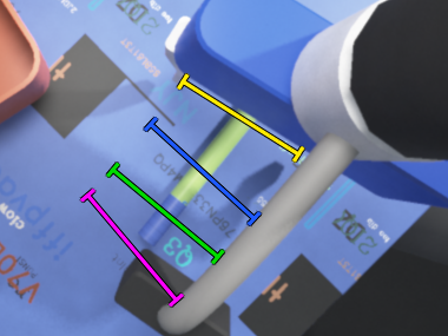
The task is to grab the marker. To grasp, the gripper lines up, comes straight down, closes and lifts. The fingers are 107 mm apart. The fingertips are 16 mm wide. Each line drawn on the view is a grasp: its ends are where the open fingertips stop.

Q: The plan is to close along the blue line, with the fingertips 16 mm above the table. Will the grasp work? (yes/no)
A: no
